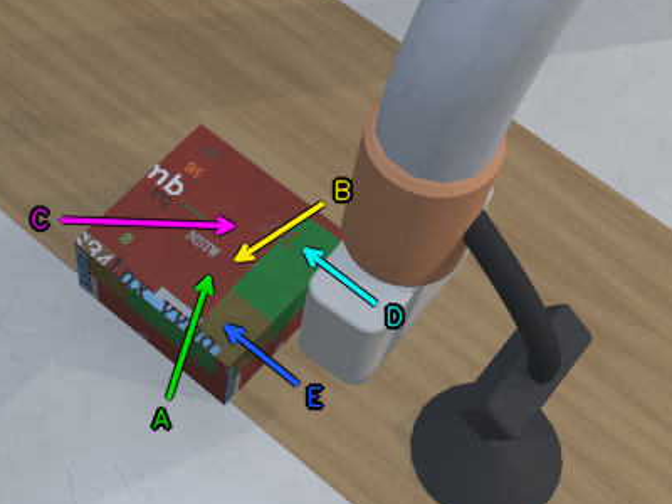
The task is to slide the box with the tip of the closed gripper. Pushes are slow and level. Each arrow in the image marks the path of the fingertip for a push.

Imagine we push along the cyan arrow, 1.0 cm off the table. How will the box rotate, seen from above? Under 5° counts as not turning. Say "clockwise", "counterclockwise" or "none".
counterclockwise
